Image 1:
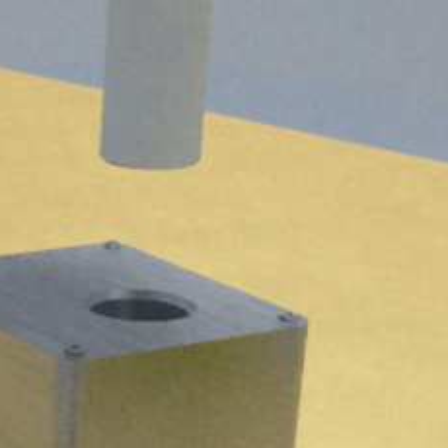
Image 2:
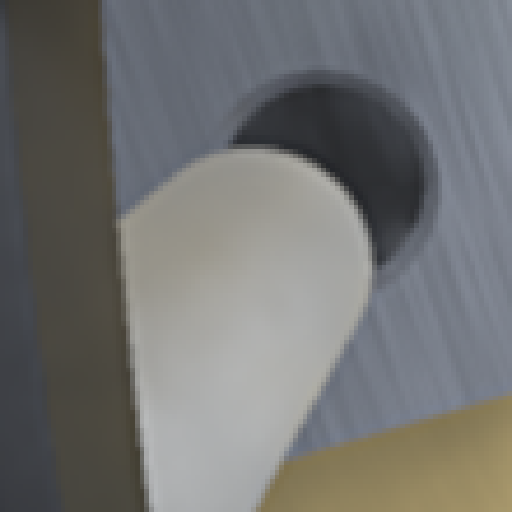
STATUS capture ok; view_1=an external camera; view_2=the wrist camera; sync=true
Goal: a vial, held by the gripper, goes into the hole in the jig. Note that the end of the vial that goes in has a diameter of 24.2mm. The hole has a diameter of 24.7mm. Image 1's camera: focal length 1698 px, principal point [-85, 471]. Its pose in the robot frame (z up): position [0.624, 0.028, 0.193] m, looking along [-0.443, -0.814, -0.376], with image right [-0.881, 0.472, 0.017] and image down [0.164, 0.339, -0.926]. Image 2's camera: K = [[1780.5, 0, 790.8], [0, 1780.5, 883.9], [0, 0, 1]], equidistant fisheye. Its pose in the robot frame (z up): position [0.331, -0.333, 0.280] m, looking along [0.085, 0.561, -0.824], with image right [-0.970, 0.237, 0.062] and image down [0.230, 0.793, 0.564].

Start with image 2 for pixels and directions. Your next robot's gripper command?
It's lined up and straight, so slide it straight in.
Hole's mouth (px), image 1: [139, 304]
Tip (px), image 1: [149, 160]
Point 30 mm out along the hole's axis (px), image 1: [147, 185]
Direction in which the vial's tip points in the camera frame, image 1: [-0.02, 0.93, 0.38]
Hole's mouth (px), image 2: [319, 189]
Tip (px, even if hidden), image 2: [253, 265]
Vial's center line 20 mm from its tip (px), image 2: [205, 322]
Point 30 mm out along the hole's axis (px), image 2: [265, 250]
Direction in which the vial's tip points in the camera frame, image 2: [-0.06, -0.56, 0.82]
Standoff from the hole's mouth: 35.9 mm
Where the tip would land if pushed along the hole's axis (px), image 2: [319, 188]
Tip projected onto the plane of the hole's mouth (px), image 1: [139, 304]
